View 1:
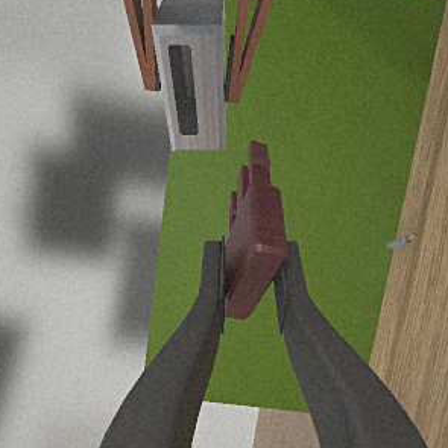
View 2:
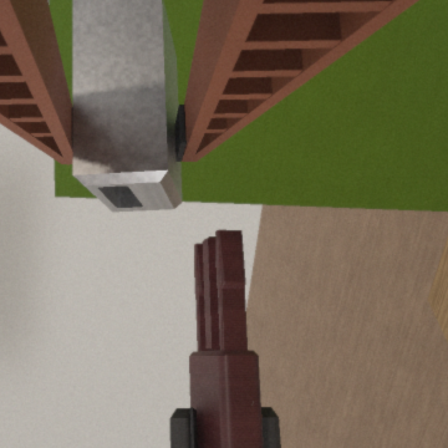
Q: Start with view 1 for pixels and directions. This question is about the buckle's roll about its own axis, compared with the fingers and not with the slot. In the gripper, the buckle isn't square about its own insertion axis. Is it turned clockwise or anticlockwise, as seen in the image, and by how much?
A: clockwise, 18°
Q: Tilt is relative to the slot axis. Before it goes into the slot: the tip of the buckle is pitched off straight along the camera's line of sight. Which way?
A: Away from the lens
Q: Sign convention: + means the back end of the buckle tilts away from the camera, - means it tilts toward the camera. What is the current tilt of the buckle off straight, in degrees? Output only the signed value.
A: -2
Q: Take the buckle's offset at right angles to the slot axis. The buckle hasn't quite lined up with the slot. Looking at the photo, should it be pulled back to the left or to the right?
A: It should be pulled back to the left.
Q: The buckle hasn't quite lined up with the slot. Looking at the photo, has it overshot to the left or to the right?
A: It has overshot to the right.
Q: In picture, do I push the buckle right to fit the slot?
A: No
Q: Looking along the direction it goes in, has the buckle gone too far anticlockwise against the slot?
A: No
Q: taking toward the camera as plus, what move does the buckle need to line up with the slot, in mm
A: +19 mm
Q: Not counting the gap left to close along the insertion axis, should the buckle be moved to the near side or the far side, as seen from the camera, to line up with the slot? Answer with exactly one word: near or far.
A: near
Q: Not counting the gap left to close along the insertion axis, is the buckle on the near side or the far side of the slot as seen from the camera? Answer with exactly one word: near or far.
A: far
